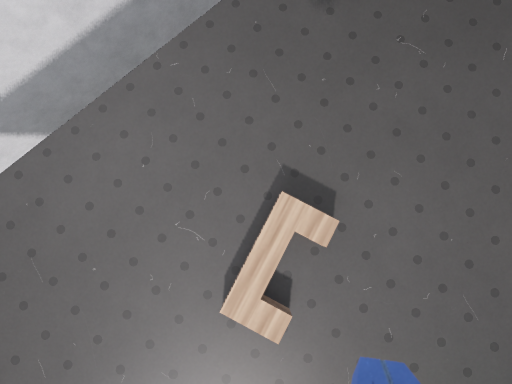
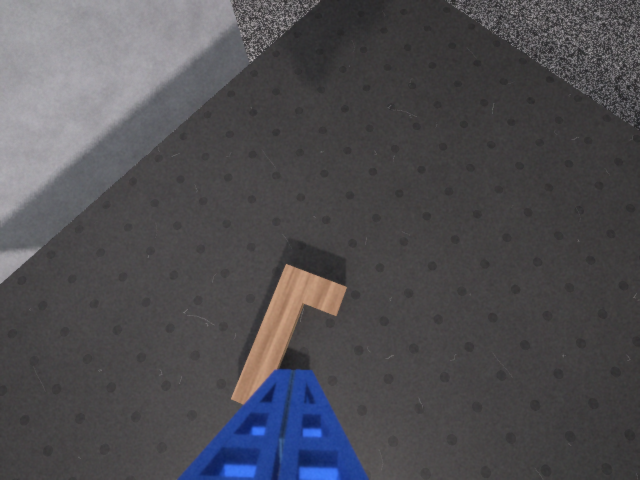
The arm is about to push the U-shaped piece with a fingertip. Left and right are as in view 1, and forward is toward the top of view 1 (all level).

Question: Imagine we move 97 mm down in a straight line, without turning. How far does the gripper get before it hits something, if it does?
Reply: All the way
